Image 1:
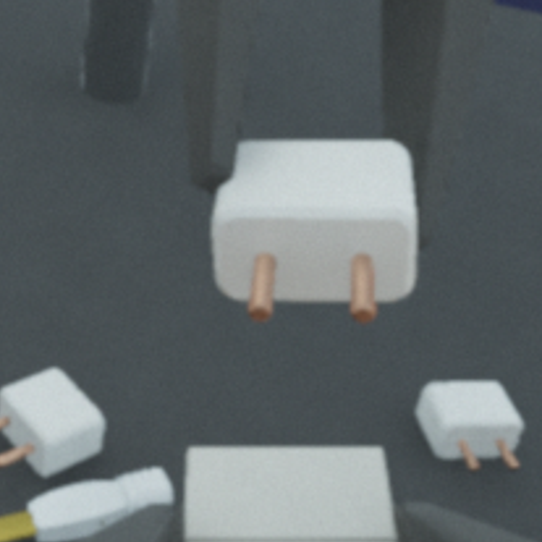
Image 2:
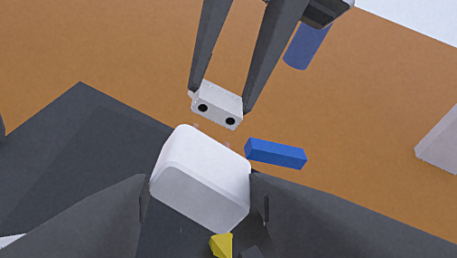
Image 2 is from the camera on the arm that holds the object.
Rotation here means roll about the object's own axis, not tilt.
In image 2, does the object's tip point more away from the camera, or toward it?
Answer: away
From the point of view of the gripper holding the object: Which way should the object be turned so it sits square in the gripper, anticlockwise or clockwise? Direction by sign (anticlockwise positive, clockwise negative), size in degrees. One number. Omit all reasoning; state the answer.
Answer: 30
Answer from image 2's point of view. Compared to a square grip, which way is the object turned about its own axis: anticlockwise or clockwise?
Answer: clockwise
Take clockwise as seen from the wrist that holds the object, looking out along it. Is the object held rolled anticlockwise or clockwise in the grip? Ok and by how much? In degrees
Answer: clockwise, 30°
